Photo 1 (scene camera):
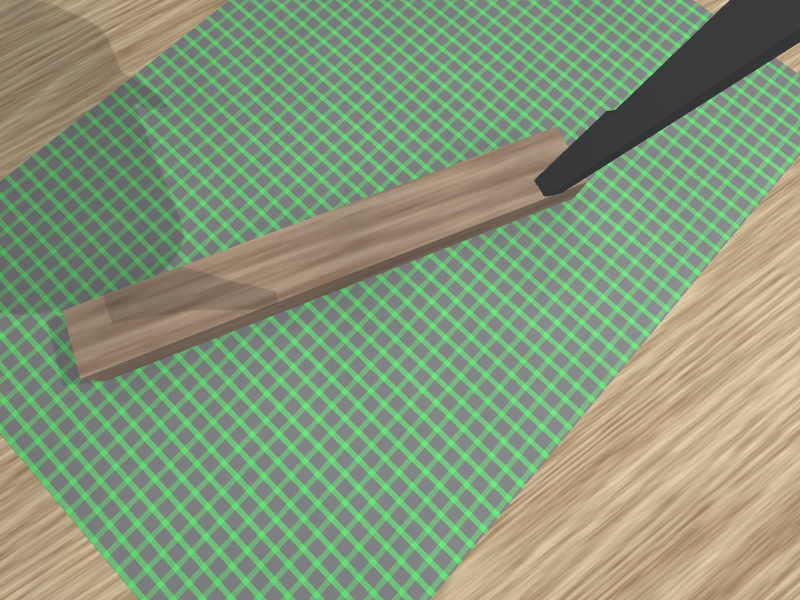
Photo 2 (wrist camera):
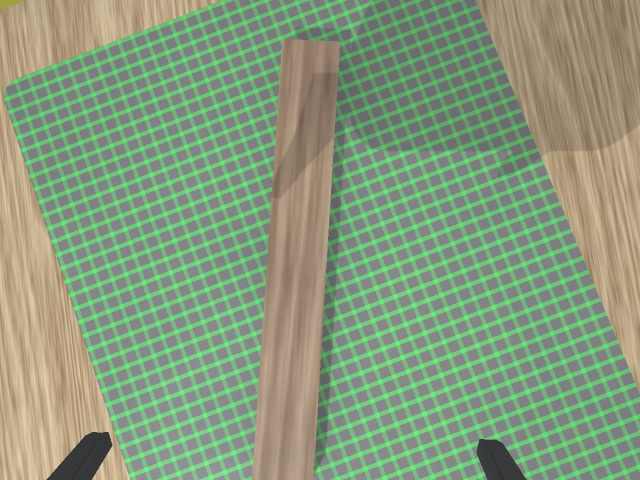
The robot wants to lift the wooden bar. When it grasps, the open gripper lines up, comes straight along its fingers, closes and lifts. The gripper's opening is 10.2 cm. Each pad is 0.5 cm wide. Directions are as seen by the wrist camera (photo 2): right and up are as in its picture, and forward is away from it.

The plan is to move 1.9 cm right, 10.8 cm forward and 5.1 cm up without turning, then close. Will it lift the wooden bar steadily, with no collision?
Yes
